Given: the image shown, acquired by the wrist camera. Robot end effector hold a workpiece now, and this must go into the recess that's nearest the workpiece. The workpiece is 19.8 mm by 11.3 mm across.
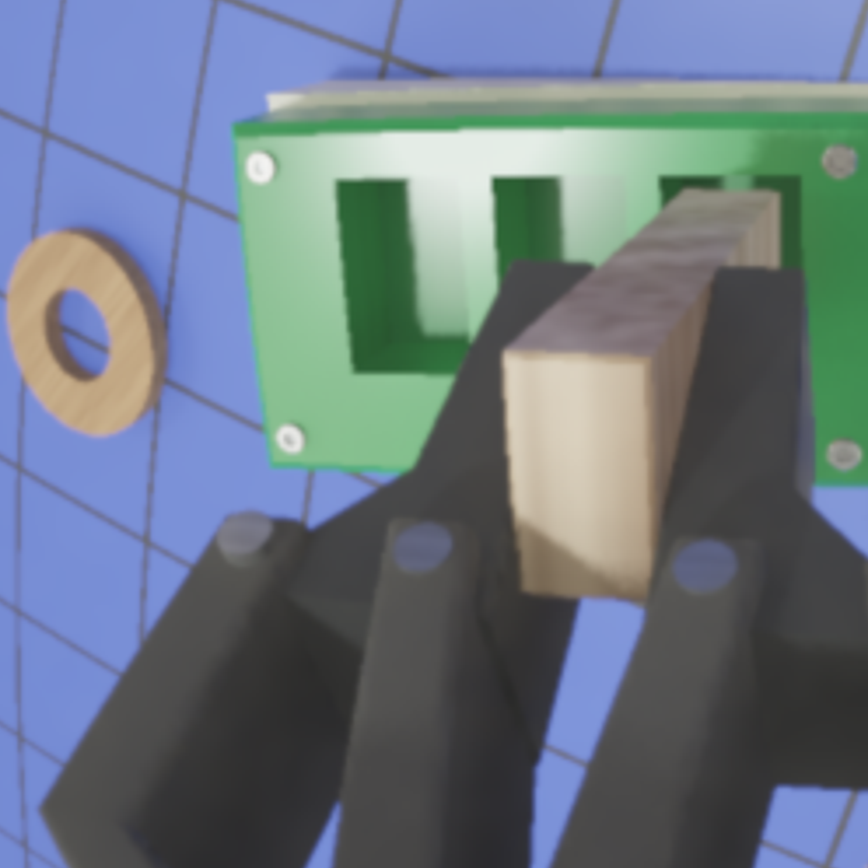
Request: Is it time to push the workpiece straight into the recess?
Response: Yes. It's lined up and straight, so slide it straight in.
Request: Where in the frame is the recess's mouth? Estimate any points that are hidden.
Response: (732, 279)
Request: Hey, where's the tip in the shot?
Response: (732, 271)
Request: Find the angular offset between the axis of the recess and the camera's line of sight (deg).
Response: 17
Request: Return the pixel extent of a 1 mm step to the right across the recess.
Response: 8.1
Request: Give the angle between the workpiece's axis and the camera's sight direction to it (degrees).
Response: 16
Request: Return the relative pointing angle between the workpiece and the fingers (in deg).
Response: 27
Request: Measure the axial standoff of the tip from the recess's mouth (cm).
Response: 0.03
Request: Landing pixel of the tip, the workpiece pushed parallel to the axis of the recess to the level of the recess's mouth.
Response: (732, 270)
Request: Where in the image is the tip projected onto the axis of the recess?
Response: (731, 280)
